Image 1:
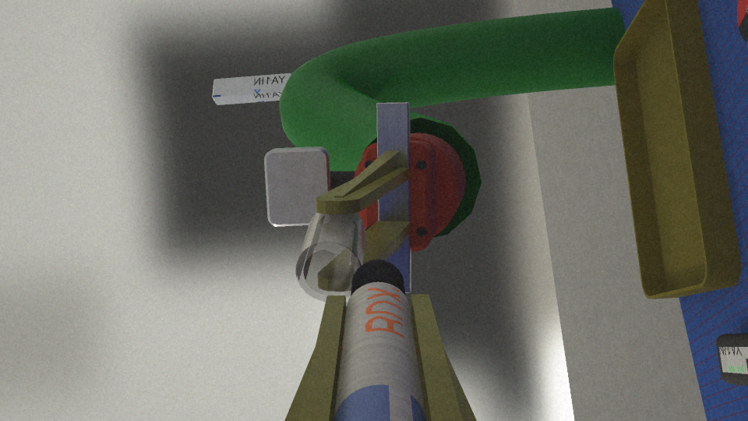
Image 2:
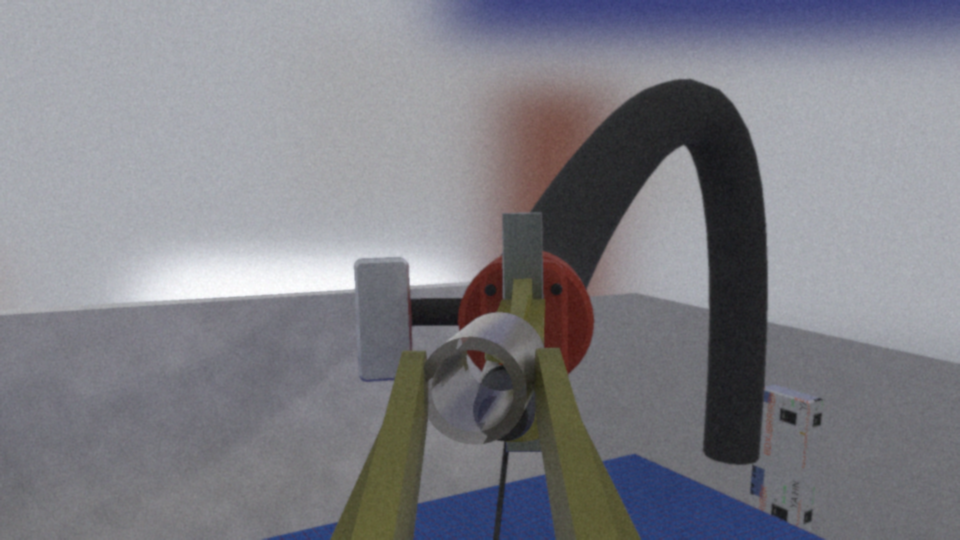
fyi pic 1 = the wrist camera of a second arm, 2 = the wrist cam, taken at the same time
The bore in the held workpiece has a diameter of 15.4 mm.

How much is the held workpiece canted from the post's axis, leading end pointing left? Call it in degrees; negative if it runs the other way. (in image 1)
0
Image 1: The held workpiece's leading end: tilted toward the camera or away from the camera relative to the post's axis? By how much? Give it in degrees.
away, 6 deg
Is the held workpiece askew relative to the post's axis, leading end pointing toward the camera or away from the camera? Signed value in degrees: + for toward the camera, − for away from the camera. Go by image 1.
-6
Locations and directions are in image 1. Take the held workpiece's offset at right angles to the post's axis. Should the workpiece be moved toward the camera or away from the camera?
toward the camera
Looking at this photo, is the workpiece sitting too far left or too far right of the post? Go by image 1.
It's sitting too far left.
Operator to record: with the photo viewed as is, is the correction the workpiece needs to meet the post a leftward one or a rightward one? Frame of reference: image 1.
Rightward
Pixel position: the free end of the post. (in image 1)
(377, 277)
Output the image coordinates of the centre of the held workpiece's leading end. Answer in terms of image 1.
(328, 272)
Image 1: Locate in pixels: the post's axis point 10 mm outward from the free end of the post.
(377, 267)
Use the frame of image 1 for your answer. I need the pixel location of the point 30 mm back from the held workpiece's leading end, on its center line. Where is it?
(336, 235)
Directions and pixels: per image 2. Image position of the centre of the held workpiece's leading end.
(500, 357)
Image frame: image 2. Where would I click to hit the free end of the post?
(502, 416)
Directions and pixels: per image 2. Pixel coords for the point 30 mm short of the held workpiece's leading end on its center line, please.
(474, 387)
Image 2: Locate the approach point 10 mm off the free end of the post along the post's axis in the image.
(500, 427)
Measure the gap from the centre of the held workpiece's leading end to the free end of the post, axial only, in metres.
0.0053 m
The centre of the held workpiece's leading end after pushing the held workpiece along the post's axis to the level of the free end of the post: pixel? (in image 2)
(501, 353)
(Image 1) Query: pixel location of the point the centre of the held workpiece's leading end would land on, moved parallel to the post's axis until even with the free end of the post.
(327, 278)
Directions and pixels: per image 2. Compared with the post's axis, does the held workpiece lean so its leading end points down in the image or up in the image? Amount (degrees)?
up, 1 deg
